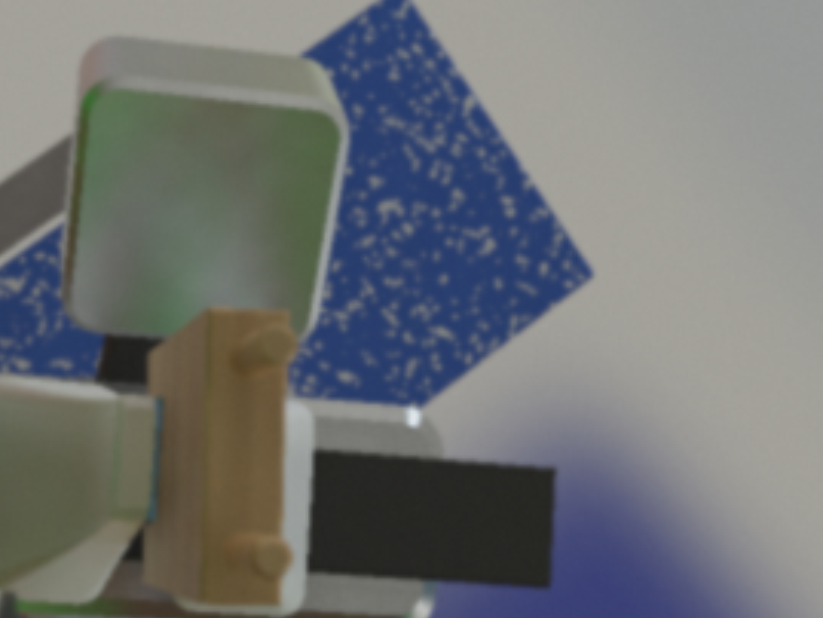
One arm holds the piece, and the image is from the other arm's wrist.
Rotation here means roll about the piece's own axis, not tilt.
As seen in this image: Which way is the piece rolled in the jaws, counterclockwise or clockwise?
Counterclockwise
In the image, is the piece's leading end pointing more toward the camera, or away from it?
Toward
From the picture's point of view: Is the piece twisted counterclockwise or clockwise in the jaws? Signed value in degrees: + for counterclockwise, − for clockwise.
3
